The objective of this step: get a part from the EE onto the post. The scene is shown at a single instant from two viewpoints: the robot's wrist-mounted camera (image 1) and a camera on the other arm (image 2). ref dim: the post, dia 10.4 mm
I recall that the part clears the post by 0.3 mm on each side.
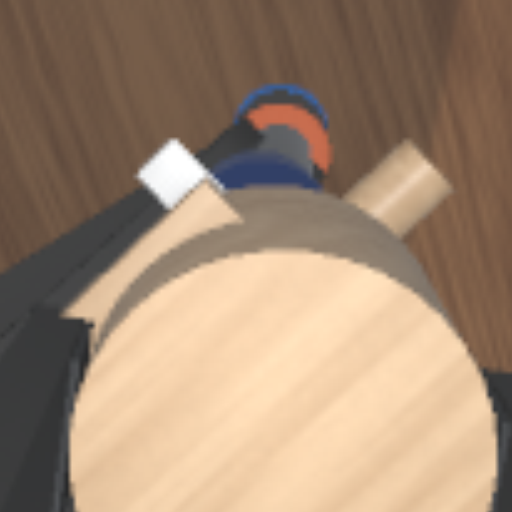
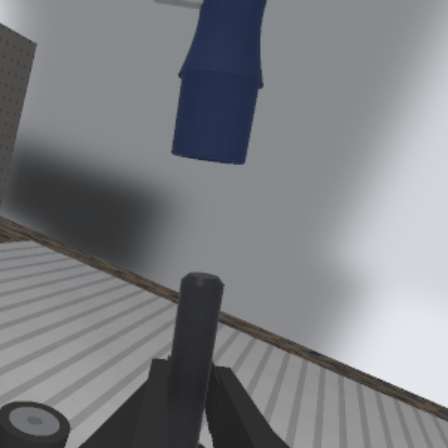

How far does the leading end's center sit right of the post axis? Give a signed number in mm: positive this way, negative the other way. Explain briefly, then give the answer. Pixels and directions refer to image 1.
Leading end at (258, 218), post at (275, 202)
Gap along the axis ≈ 25.4 mm
Pushed straight on, it lands at (262, 185)
Its miss has a component of 13.8 px left
Scale that way ≈ 7.54 px/mm
Offset = 13.8 / 7.54 = 1.8 mm
So: -1.8

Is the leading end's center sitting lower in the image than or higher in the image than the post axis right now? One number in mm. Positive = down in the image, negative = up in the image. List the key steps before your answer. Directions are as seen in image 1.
Leading end at (258, 218), post at (275, 202)
Gap along the axis ≈ 25.4 mm
Pushed straight on, it lands at (262, 185)
Its miss has a component of 15.9 px up in the image
Scale that way ≈ 7.45 px/mm
Offset = 15.9 / 7.45 = 2.1 mm
So: -2.1

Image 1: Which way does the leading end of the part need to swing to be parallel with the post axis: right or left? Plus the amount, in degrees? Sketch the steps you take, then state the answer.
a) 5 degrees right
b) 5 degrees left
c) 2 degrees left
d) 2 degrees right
Leading end at (258, 218)
50 mm back along its center line: (267, 311)
If it were straight, that would be at (247, 311)
The difference has a component of 20.4 px right
At about 11.13 px/mm, that's 20.4 / 11.13 = 1.8 mm
Its rear end leans asin(1.8 / 50) = 2° that way, so its leading end points left
So: d
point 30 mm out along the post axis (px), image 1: (273, 243)
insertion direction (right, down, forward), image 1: [0.08, -0.23, 0.97]
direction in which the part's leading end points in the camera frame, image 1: [0.04, -0.23, 0.97]
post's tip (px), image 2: (203, 275)
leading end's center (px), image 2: (207, 159)
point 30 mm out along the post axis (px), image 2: (224, 138)
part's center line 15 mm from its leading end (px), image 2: (220, 83)
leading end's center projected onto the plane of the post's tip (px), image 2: (191, 273)
